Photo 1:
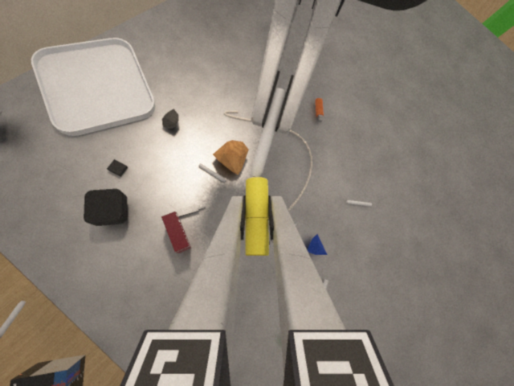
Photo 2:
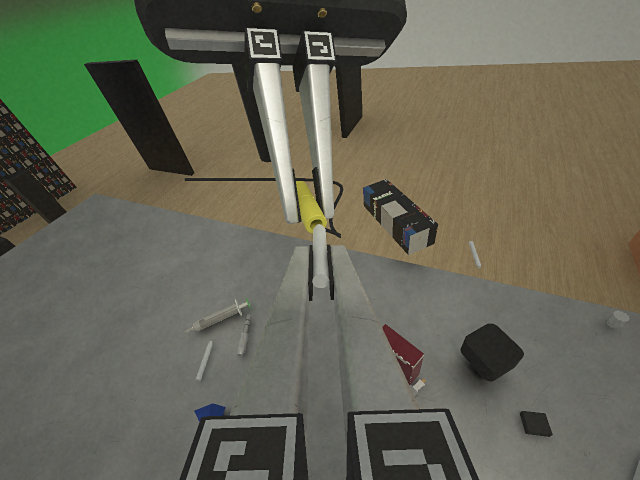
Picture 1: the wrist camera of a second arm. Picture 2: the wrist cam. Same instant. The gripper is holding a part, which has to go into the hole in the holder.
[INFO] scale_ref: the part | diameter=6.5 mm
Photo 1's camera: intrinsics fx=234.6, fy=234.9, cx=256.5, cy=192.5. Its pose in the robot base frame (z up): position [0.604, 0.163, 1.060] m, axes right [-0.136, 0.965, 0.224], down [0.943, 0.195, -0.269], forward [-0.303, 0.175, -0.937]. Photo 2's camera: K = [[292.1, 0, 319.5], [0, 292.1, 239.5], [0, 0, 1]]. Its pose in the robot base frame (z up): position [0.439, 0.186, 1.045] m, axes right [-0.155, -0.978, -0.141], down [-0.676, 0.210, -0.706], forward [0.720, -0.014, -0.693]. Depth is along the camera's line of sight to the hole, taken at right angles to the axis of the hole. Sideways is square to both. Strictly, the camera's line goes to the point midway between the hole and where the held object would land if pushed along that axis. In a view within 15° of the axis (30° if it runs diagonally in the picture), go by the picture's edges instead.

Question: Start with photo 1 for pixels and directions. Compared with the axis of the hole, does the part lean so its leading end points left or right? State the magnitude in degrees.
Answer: left, 17°
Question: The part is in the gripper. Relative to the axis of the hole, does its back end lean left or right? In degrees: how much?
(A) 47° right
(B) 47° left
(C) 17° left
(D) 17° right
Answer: D
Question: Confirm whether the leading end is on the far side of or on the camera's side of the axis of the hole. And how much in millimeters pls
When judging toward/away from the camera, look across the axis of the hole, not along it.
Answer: far side, 1 mm
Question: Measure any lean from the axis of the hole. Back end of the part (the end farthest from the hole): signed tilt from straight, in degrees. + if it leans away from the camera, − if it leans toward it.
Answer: -13°
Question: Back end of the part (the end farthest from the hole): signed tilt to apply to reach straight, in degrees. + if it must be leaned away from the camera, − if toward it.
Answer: 13°
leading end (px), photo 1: (255, 176)
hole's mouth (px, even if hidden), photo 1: (256, 180)
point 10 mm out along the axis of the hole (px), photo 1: (256, 163)
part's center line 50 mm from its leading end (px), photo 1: (280, 91)
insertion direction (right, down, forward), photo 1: [0.01, 0.97, -0.24]
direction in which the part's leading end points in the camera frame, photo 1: [-0.28, 0.96, -0.02]
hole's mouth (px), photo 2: (316, 224)
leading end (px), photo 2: (319, 227)
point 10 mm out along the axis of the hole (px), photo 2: (322, 235)
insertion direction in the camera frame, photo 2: [-0.30, -0.61, 0.73]
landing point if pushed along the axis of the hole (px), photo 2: (318, 225)
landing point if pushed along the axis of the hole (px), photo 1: (255, 180)
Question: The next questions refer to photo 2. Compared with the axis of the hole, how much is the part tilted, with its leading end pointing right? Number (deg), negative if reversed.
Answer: 10
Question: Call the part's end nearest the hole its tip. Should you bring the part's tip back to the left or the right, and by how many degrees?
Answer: The left, 10°
